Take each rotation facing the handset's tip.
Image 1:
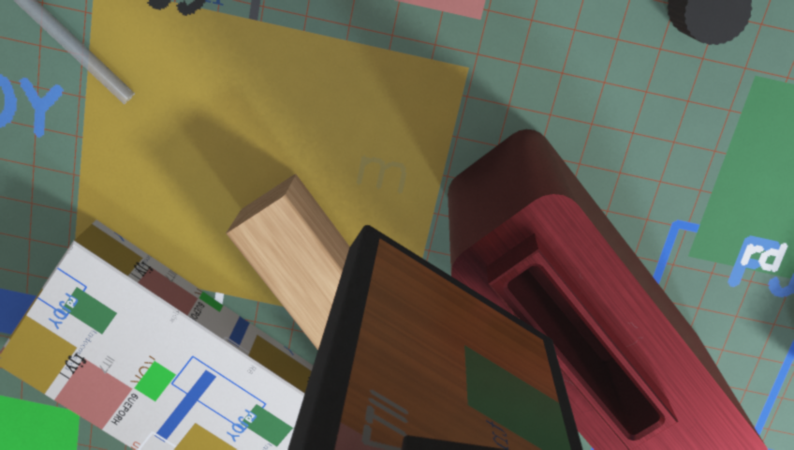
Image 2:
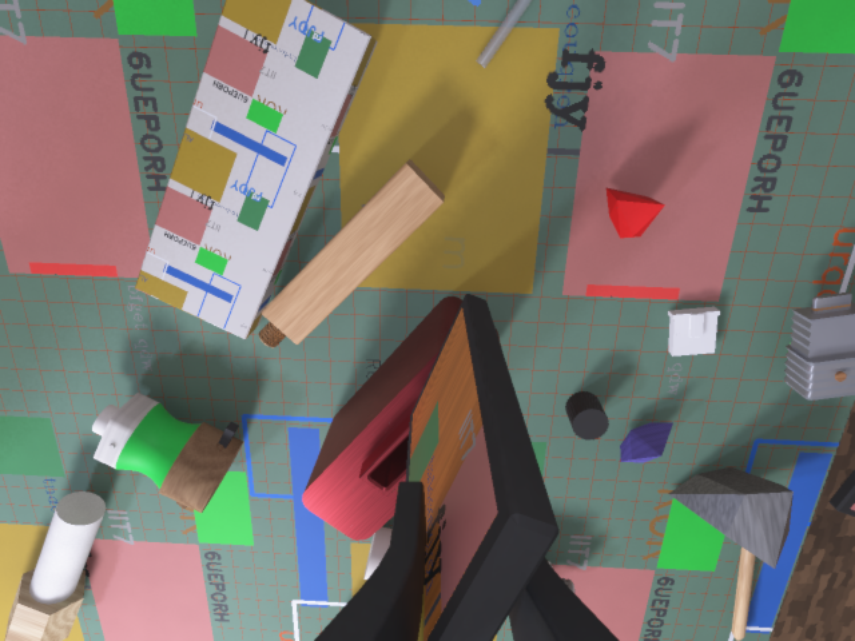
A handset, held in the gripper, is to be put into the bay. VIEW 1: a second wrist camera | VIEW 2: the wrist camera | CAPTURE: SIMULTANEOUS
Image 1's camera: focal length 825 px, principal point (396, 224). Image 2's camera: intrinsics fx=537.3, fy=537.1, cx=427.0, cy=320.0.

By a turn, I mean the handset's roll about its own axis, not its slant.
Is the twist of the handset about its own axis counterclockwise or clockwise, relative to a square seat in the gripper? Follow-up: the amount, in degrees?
counterclockwise, 25°

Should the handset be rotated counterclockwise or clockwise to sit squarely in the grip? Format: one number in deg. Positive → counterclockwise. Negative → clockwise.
-25

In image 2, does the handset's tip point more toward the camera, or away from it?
away
